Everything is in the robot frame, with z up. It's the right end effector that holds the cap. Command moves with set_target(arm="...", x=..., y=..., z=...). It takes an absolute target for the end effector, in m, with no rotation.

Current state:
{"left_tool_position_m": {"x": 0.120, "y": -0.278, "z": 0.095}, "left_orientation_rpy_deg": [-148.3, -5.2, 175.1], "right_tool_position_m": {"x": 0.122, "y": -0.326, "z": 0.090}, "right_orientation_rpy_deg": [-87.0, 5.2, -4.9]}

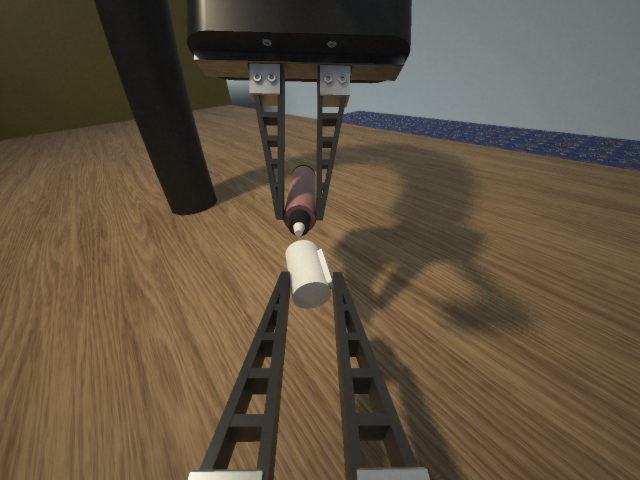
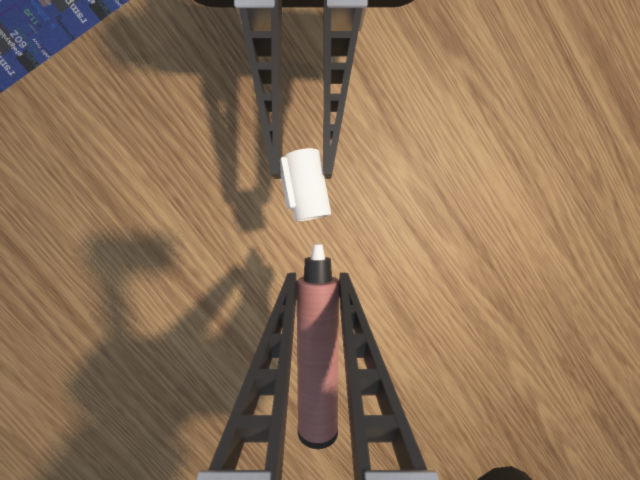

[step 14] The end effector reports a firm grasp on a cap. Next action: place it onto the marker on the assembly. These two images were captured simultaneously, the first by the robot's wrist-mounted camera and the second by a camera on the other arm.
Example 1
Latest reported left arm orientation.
[-148.3, -5.2, 175.1]
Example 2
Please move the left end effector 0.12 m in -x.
set_target(arm="left", x=0.000, y=-0.278, z=0.095)
